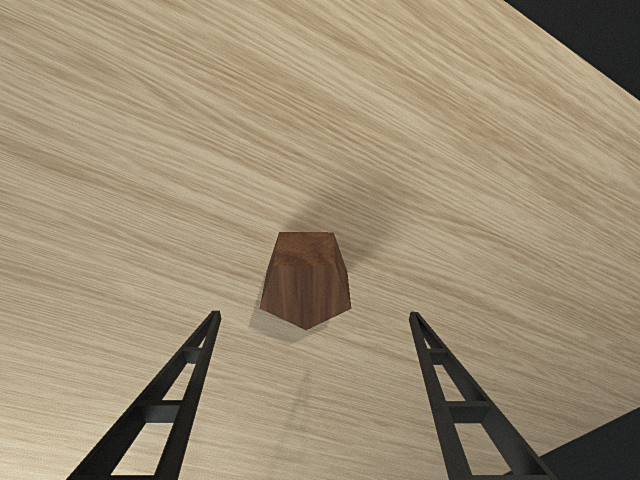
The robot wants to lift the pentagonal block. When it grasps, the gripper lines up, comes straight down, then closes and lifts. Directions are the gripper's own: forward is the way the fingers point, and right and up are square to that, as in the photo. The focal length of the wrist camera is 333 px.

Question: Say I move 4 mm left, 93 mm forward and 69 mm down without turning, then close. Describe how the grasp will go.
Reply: It's held firmly, and lifts cleanly.

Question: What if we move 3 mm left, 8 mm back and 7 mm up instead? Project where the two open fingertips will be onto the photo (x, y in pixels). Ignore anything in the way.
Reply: [205, 318] and [408, 319]

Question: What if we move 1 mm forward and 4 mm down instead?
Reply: [222, 319] and [407, 320]

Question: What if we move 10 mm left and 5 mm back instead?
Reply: [193, 322] and [387, 323]

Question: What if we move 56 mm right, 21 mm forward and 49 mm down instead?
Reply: [340, 345] and [483, 345]

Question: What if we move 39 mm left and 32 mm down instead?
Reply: [151, 358] and [320, 359]

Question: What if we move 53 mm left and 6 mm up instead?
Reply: [92, 303] and [287, 305]

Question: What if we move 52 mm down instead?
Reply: [236, 382] and [392, 382]
